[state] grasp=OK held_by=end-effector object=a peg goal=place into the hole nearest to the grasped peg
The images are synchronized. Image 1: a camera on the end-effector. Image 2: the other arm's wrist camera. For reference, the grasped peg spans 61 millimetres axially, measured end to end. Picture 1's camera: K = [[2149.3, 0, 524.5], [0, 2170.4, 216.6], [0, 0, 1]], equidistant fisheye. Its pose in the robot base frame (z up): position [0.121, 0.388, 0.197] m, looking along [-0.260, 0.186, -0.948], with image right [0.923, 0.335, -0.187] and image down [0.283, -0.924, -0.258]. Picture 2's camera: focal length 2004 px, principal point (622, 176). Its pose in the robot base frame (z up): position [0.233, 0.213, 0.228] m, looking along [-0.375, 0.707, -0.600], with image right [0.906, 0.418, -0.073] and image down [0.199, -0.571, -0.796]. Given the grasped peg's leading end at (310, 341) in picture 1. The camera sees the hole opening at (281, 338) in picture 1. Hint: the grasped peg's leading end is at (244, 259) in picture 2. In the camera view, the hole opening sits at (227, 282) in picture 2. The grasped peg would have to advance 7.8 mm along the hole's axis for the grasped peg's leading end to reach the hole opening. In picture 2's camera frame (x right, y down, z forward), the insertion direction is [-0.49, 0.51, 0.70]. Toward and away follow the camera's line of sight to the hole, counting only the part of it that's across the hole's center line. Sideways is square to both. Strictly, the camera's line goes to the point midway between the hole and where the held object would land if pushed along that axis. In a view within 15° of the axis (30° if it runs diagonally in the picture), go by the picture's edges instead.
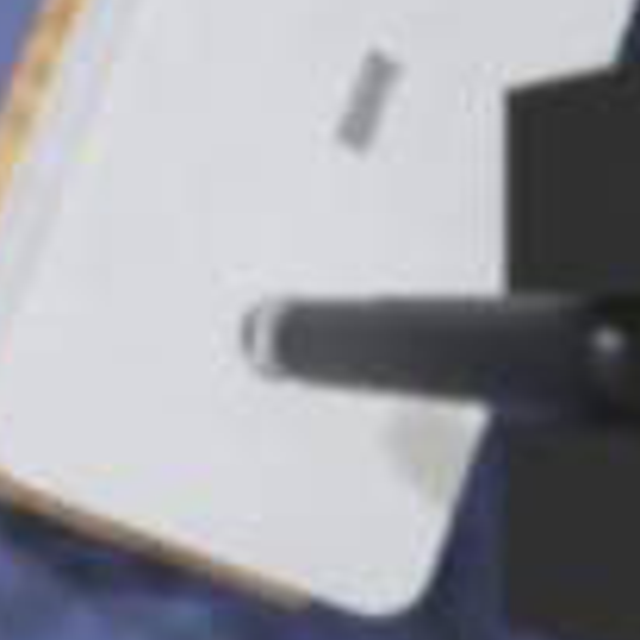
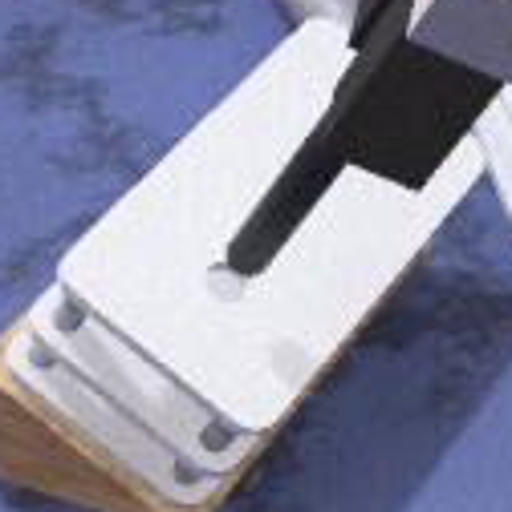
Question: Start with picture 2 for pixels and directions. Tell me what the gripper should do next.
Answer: It's lined up and straight, so push it straight in.

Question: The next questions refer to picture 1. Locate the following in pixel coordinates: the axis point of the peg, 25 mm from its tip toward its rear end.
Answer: (422, 348)

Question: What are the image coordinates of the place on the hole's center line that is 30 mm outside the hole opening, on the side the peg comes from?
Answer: (408, 346)

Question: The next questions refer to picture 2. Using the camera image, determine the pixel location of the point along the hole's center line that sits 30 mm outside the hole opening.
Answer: (297, 189)

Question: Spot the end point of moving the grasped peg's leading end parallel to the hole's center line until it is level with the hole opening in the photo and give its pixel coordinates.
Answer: (227, 282)

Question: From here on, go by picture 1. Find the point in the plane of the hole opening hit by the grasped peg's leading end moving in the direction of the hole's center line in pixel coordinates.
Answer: (281, 339)
